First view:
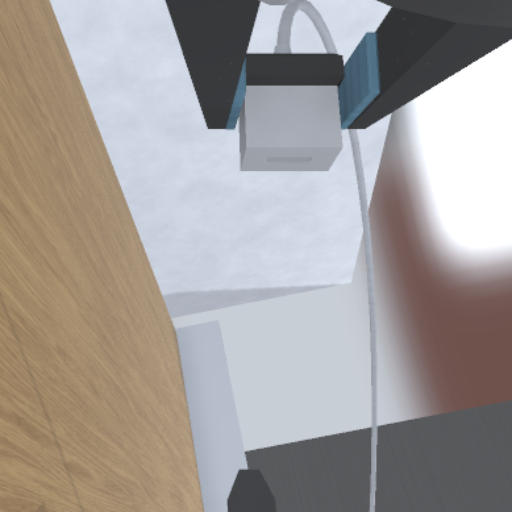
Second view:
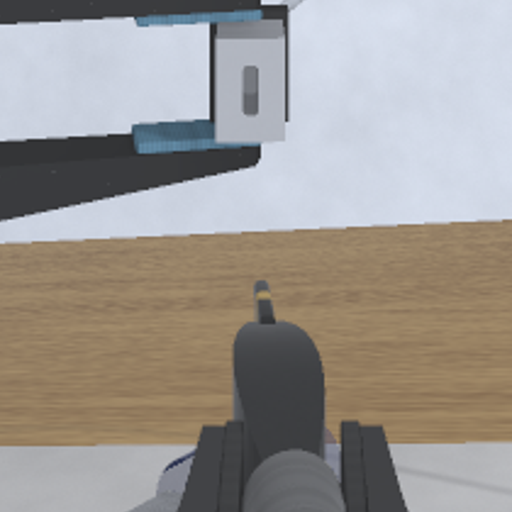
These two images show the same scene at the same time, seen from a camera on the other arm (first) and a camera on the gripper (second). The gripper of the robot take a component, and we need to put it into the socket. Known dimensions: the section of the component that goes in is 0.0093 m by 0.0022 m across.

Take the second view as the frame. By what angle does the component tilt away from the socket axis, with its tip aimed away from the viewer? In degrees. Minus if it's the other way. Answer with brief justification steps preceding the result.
If it were straight, the component would be seen about 25° from end-on
It's seen about 23° from end-on
Its rear end leans 25 - 23 = 2° toward the viewer, so its tip points away from the viewer
Answer: 2

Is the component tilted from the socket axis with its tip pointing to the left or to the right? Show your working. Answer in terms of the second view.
Tip at (258, 297)
50 mm back along its center line: (288, 479)
If it were straight, that would be at (269, 500)
The difference has a component of 20.3 px to the right
At about 8.69 px/mm, that's 20.3 / 8.69 = 2.3 mm
Its rear end leans asin(2.3 / 50) = 3° that way, so its tip points to the left
Answer: Left

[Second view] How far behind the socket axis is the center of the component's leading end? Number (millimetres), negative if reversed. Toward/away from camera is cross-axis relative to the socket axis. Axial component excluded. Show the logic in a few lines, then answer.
The second view: tip at (258, 297), socket at (250, 90)
The first view: tip at (249, 469), socket at (289, 159)
Let g be the gap along the axis, d the offset away from the second view's camera, and s the offset to the right in the second view
s ≈ -0.6 mm
In the second view it looks 30.6 mm out along the axis: 0.29 g + 0.96 d = 30.6
In the first view it looks 60.3 mm out along the axis: 0.93 g - 0.05 d + 0.37 s = 60.3
Solving: g = 65.7 mm, d = 12.0 mm
Answer: 12.0

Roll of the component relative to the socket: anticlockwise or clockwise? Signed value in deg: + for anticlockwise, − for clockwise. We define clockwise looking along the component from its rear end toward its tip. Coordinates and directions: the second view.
0
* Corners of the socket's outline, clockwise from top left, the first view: (267, 157), (313, 157), (310, 162), (266, 162)
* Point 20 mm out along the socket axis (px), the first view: (294, 243)
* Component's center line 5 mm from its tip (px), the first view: (250, 497)
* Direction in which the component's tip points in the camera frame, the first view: [-0.05, -0.96, 0.28]
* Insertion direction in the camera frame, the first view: [0.00, -0.95, 0.32]
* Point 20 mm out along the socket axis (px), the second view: (252, 122)
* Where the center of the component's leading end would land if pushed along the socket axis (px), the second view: (251, 147)
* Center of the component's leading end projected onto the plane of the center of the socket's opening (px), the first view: (238, 159)
